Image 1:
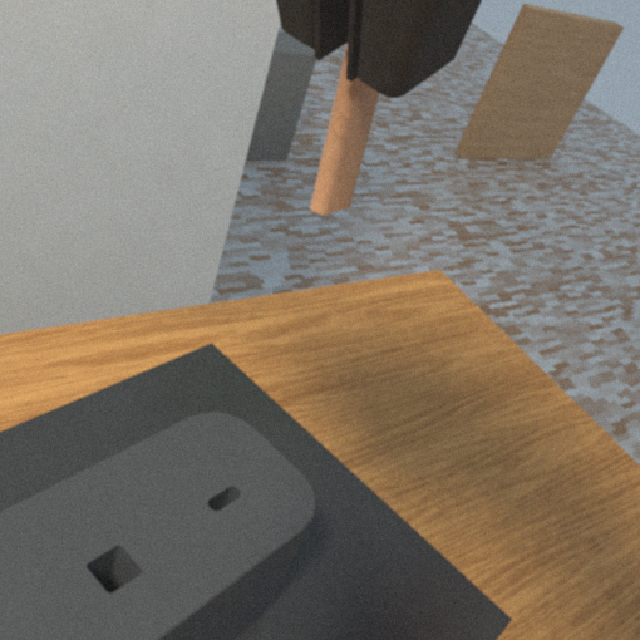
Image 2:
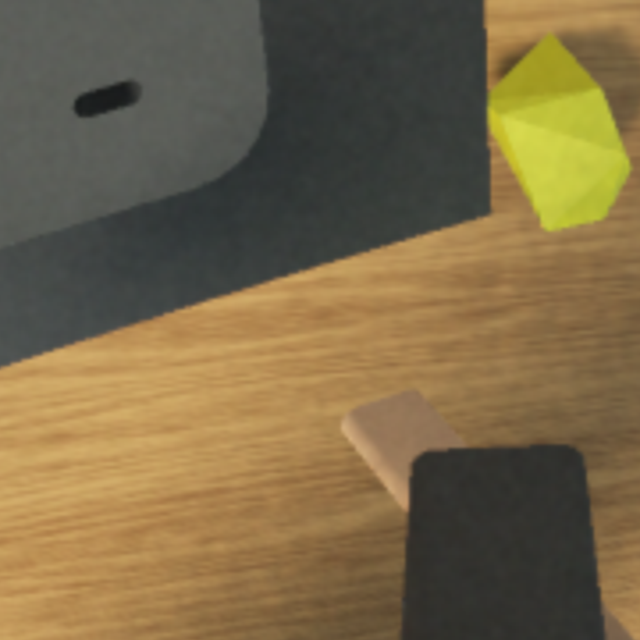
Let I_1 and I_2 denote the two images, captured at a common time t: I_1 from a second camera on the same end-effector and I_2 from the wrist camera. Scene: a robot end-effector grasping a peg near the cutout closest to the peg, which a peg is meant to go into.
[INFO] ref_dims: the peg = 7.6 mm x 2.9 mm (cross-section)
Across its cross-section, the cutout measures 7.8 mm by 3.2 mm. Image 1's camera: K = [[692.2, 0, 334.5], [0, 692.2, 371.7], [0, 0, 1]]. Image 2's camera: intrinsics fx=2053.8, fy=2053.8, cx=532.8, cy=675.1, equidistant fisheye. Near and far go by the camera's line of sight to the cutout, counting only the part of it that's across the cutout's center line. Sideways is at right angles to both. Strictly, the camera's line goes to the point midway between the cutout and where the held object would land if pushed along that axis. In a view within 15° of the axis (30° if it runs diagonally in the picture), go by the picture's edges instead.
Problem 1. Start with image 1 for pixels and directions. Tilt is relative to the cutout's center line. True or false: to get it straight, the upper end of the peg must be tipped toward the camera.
True
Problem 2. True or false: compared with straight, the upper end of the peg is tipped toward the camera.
False
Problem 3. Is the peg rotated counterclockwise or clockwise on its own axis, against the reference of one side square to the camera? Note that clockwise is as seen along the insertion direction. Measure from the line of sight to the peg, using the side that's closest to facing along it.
clockwise
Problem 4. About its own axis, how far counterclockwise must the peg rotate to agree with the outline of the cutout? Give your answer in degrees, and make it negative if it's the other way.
-1
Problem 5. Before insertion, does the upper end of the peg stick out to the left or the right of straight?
left
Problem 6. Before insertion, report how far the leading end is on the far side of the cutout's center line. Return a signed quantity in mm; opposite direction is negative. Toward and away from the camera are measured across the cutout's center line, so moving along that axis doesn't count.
5
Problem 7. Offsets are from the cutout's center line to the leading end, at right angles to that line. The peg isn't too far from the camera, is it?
Yes, it is.
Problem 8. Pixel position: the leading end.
(330, 206)
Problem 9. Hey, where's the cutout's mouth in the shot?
(224, 498)
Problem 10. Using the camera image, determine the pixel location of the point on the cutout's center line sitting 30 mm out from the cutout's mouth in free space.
(261, 393)
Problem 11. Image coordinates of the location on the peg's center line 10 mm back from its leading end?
(347, 138)
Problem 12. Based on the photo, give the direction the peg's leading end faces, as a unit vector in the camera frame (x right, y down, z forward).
[-0.23, 0.78, 0.59]
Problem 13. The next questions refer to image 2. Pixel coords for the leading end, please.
(382, 413)
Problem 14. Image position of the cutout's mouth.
(108, 99)
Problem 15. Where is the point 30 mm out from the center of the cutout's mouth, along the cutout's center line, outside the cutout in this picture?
(200, 237)
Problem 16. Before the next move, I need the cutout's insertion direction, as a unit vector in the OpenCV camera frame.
[-0.45, -0.65, 0.61]
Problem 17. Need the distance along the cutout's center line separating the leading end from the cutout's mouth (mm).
65
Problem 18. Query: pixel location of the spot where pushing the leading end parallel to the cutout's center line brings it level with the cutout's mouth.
(141, 72)
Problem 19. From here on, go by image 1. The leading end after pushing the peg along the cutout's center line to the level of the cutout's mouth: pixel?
(232, 481)
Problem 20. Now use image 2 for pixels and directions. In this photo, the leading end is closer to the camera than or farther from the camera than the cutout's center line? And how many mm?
0 mm
